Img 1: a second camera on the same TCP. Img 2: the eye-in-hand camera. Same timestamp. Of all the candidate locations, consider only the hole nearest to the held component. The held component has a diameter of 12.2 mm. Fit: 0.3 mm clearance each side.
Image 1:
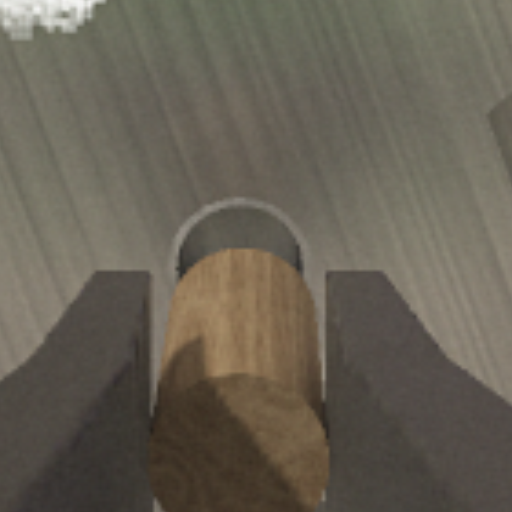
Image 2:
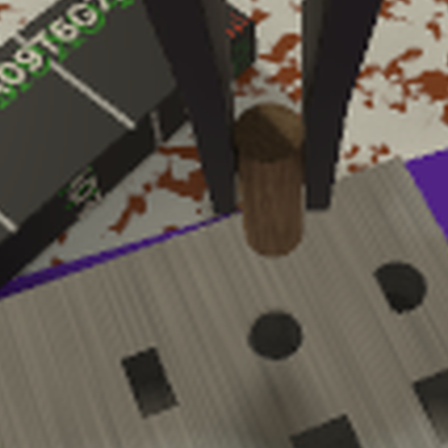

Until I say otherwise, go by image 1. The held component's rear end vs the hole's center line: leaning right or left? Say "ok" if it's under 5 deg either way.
ok

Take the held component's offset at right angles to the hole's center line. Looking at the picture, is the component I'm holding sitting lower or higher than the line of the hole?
higher

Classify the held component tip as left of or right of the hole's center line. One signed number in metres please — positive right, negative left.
+0.0002

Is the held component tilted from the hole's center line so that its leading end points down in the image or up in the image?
Up

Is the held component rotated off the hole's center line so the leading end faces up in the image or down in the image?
Up
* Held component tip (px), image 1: (242, 320)
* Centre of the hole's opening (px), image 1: (239, 270)
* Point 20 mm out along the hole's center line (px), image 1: (240, 305)
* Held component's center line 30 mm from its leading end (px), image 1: (239, 425)
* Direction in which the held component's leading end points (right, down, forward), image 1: [0.01, -0.21, 0.98]
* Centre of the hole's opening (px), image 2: (276, 333)
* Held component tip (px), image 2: (273, 230)
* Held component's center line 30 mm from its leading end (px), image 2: (269, 157)
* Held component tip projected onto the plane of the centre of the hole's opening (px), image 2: (276, 321)
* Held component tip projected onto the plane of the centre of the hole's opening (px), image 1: (241, 239)

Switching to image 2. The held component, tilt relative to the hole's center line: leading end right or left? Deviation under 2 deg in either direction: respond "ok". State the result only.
ok
